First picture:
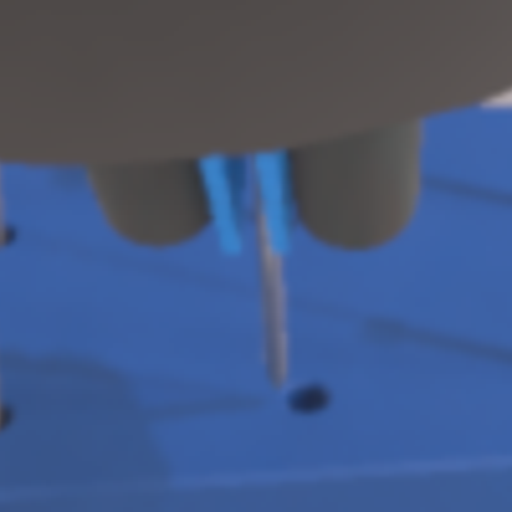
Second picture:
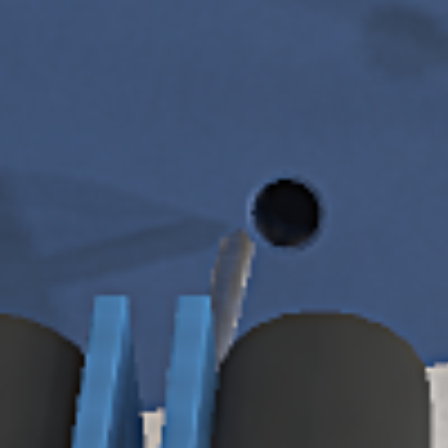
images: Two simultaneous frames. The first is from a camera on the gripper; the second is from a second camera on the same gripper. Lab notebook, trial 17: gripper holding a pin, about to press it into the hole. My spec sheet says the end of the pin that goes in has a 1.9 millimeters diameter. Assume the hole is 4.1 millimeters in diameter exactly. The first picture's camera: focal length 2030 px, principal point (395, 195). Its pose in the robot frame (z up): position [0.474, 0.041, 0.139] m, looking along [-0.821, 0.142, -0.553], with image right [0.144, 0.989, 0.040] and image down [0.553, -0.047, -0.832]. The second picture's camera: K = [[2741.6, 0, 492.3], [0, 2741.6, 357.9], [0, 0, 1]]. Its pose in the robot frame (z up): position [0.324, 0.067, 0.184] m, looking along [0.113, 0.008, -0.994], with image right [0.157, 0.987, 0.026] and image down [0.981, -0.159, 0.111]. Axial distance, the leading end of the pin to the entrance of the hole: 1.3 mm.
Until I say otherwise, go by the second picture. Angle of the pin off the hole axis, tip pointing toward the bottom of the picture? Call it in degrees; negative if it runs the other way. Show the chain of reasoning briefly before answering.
Tip at (240, 230)
10 mm back along its center line: (225, 293)
If it were straight, that would be at (228, 242)
The difference has a component of 52.3 px toward the bottom of the picture
At about 18.09 px/mm, that's 52.3 / 18.09 = 2.9 mm
Its back end leans asin(2.9 / 10) = 17° that way, so its tip points toward the top of the picture
So: -17
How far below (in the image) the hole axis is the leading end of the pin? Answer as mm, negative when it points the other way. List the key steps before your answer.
Tip at (240, 230), hole at (285, 213)
Gap along the axis ≈ 1.3 mm
Pushed straight in, it lands at (242, 229)
Its miss has a component of 15.3 px toward the bottom of the picture
Scale that way ≈ 16.9 px/mm
Offset = 15.3 / 16.9 = 0.9 mm
So: 0.9
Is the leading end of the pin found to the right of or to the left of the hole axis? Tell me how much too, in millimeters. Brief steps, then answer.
Tip at (240, 230), hole at (285, 213)
Gap along the axis ≈ 1.3 mm
Pushed straight in, it lands at (242, 229)
Its miss has a component of 43.6 px left
Scale that way ≈ 16.94 px/mm
Offset = 43.6 / 16.94 = 2.6 mm
So: 2.6 mm left
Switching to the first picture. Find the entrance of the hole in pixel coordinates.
(306, 396)
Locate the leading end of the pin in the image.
(277, 390)
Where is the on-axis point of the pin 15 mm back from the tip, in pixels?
(271, 289)
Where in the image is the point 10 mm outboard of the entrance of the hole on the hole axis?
(308, 308)
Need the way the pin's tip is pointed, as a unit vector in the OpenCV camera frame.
[-0.01, 0.64, 0.77]
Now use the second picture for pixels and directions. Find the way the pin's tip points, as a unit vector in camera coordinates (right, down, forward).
[0.00, -0.39, 0.92]
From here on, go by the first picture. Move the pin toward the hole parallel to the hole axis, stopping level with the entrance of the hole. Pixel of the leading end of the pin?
(277, 401)
